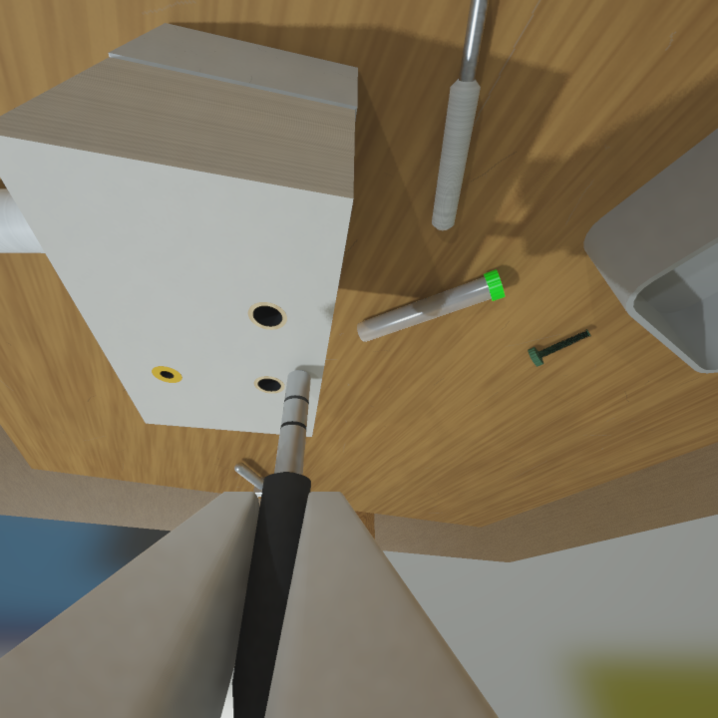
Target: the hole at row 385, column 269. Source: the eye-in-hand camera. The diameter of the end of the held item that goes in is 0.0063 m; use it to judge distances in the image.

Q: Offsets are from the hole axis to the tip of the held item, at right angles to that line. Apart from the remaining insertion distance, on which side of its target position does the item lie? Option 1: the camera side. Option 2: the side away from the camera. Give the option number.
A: 1
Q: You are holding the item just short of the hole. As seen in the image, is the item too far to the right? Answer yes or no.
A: Yes
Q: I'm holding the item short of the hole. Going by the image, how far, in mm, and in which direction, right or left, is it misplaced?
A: 8 mm, right
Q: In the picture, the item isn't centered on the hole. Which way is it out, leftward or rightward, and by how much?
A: Rightward, 8 mm
